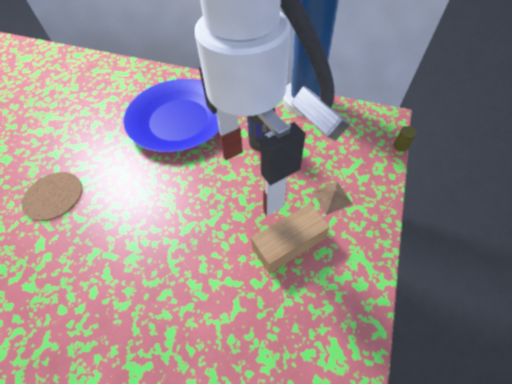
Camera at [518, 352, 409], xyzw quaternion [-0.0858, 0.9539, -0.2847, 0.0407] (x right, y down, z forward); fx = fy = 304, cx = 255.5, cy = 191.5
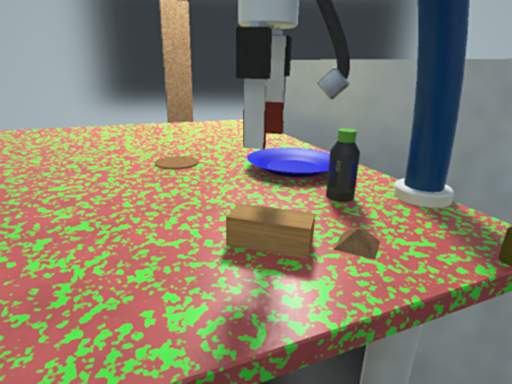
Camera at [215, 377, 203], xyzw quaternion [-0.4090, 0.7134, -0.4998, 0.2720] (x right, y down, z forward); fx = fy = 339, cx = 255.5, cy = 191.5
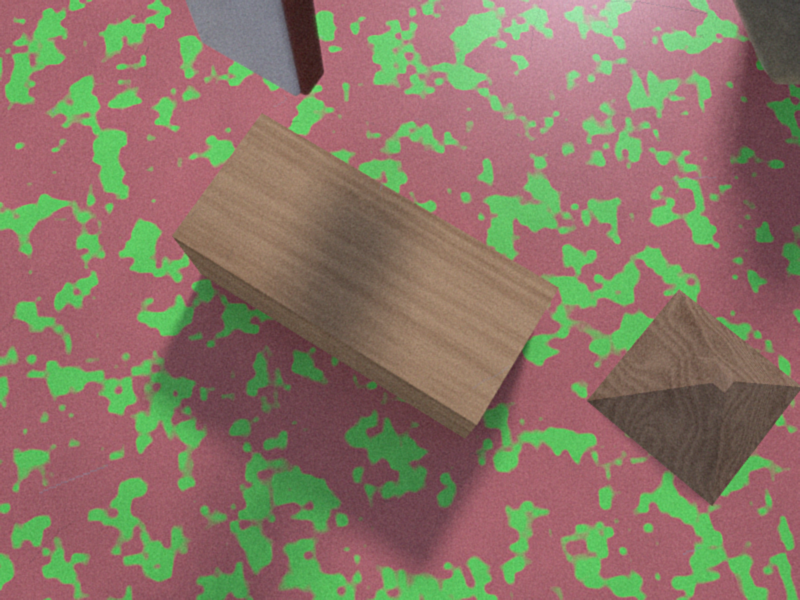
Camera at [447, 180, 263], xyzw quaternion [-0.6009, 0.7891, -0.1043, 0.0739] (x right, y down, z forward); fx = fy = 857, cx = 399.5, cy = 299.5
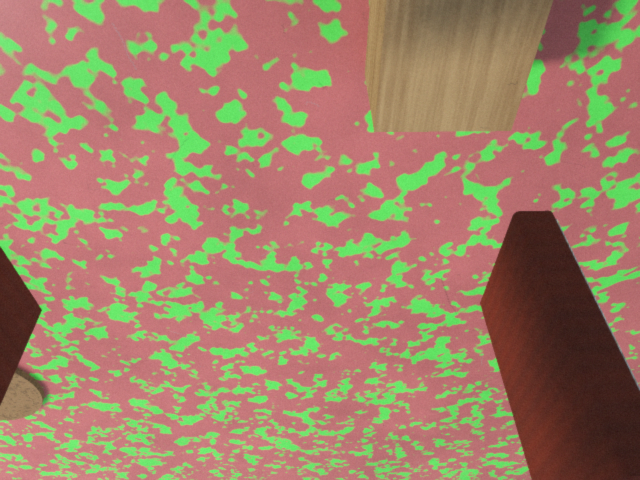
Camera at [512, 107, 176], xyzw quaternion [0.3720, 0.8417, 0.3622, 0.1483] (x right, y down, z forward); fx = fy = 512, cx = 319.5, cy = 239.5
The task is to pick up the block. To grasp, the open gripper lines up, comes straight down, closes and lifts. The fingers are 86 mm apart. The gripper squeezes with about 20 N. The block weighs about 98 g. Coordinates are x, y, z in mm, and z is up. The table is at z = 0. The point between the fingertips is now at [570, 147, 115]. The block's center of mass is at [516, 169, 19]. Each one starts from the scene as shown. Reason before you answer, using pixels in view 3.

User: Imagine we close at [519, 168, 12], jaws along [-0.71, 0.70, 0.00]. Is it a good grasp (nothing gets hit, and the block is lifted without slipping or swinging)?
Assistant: Open fingertips: [296, 400] and [435, 164]
Their height above the table: 12 mm
Way in: clear.
The fingers overlap it by 26 mm from their tips.
Width at the pads: 44 mm
Once gripped, the pads press on it head-on.
Weight: about 98 g
Center of mass: [366, 280], 1 mm horizontally from the middle of where it's gripped
The pads can hold that.
Answer: Yes.

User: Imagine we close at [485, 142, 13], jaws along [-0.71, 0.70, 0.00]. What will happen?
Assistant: Open fingertips: [414, 489] and [549, 240]
Their height above the table: 13 mm
Way in: clear.
The fingers overlap it by 24 mm from their tips.
Width at the pads: 44 mm
Once gripped, the pads press on it head-on.
Weight: about 98 g
Center of mass: [366, 280], 43 mm horizontally from the middle of where it's gripped
The pads can hold that.
Answer: It's held firmly, and lifts cleanly.
